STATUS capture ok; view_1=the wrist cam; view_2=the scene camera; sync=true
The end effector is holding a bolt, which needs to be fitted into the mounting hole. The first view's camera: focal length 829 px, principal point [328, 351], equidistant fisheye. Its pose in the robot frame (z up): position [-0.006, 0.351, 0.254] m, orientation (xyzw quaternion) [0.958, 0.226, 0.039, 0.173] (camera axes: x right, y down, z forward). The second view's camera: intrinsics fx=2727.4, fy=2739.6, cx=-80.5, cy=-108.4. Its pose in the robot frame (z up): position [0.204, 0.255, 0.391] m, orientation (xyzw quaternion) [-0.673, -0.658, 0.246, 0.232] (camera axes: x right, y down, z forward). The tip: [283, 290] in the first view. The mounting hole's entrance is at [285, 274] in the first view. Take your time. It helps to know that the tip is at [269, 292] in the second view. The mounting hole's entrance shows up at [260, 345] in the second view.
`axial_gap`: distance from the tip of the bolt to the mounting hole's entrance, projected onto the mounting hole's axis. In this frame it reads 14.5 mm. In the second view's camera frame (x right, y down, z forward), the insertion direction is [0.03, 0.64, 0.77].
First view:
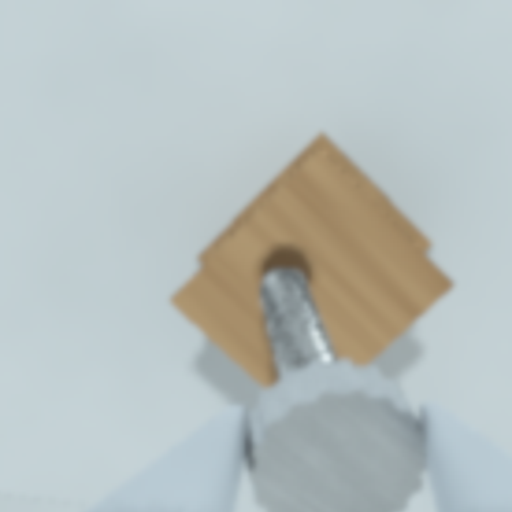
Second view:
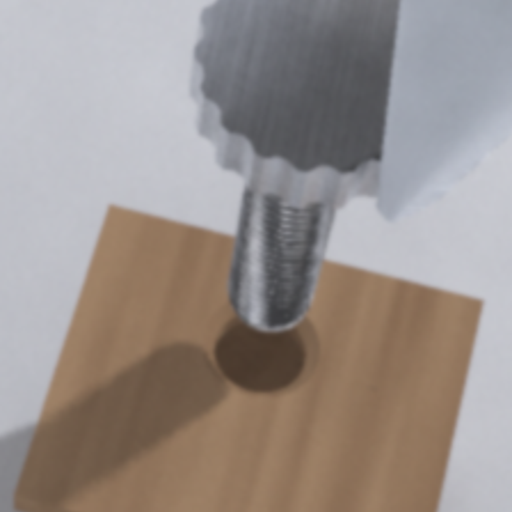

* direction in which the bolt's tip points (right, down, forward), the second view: [0.04, 0.48, 0.88]
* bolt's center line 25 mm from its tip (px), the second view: [284, 225]
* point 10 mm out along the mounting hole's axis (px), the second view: [265, 308]
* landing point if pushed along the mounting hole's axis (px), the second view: [262, 346]
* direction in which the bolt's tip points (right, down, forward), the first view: [-0.16, -0.43, 0.89]
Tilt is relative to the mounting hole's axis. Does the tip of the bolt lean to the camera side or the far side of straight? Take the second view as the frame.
It leans to the far side, by 11°.
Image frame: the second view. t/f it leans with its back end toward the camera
true
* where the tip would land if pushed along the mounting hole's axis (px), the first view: [286, 274]
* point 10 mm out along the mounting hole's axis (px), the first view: [283, 285]
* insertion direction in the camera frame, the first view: [0.00, -0.35, 0.94]
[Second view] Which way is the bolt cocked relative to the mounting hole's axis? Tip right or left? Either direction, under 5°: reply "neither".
neither
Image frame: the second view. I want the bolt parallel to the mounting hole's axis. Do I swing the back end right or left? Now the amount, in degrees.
2° left
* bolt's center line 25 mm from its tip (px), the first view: [297, 333]
